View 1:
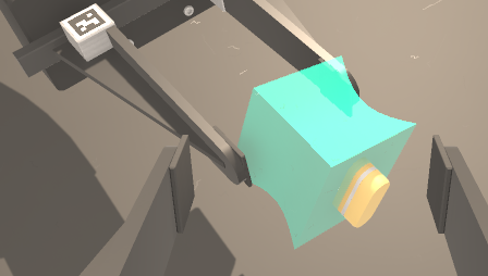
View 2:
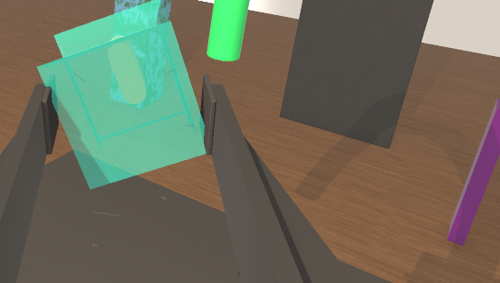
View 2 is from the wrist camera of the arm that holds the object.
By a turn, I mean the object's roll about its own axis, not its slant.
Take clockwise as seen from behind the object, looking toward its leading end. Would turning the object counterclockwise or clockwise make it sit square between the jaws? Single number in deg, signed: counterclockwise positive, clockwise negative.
-19

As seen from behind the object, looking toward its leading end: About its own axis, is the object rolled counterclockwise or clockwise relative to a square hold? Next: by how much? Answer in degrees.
Counterclockwise, 19°

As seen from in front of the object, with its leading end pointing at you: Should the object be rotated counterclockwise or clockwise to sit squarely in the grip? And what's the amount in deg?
Counterclockwise, 19°

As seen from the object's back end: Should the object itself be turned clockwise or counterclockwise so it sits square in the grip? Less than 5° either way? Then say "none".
Clockwise
